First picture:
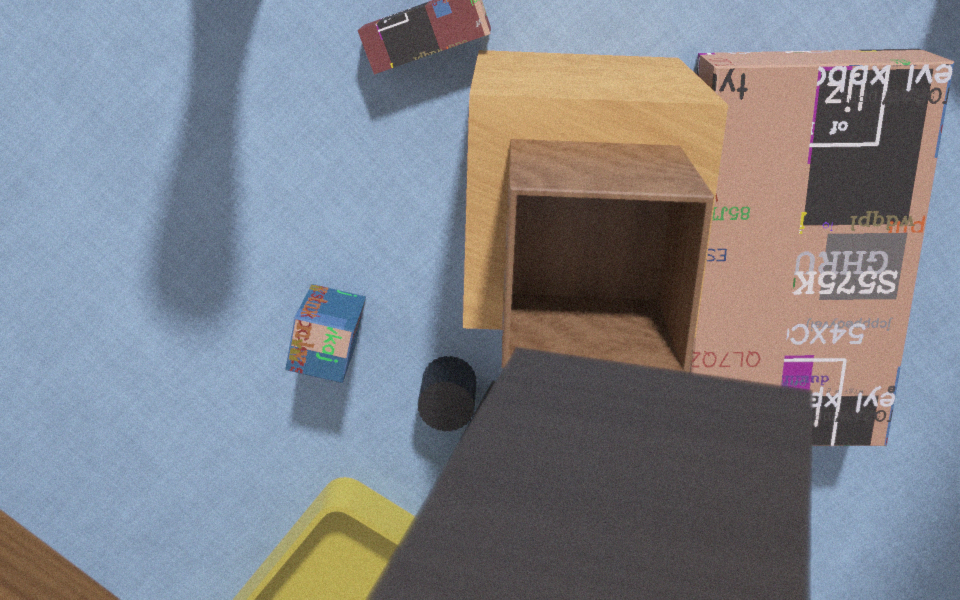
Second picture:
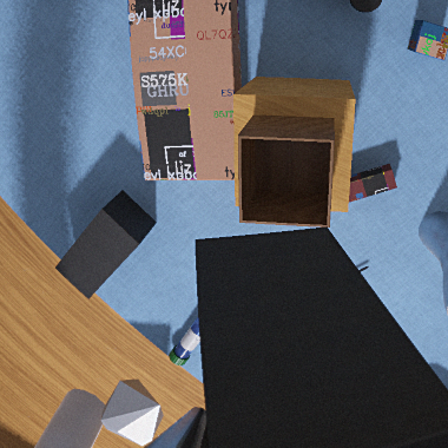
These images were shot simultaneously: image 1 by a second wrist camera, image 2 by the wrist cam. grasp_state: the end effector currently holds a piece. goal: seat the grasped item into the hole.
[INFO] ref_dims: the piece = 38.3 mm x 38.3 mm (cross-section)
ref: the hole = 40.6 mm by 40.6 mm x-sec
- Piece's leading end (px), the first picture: (648, 484)
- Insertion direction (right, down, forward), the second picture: [0.04, -0.31, 0.95]
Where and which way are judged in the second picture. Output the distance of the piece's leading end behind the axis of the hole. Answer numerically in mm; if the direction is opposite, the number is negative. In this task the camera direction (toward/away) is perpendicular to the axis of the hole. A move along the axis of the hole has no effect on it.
+3.6
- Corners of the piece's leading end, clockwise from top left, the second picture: (194, 238), (326, 226), (325, 332), (208, 347)
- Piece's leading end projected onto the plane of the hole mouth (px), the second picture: (288, 191)
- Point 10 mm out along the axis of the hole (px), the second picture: (282, 190)
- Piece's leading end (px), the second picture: (265, 290)
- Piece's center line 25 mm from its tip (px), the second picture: (280, 338)
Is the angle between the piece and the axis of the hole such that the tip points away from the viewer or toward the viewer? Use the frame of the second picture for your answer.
Away
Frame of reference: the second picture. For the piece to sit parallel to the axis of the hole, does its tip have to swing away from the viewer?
No
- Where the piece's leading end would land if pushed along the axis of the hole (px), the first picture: (597, 269)
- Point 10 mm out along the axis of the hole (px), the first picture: (607, 304)
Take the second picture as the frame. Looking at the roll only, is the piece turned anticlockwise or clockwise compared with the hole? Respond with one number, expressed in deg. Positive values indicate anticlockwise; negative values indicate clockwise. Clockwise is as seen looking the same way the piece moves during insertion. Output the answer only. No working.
+2.2
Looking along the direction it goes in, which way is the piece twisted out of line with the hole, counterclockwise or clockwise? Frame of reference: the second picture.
It's twisted 2.2° counterclockwise out of line.
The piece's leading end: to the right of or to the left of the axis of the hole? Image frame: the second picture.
Right
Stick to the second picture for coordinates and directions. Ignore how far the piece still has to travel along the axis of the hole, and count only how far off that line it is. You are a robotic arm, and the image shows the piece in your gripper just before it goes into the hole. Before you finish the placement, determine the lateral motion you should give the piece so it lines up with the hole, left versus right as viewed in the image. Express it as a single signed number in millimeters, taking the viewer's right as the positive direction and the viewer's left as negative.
-2.4 mm
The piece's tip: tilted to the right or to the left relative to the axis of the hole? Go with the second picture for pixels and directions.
Left
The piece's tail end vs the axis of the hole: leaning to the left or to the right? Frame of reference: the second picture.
Right
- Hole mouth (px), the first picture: (603, 286)
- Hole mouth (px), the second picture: (284, 183)
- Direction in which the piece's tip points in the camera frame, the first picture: [0.31, -0.42, 0.85]
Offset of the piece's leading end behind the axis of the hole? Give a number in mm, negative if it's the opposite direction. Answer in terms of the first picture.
-4.3
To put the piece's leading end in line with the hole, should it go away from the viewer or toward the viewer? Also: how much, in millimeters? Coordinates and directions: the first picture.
Away, 4.3 mm
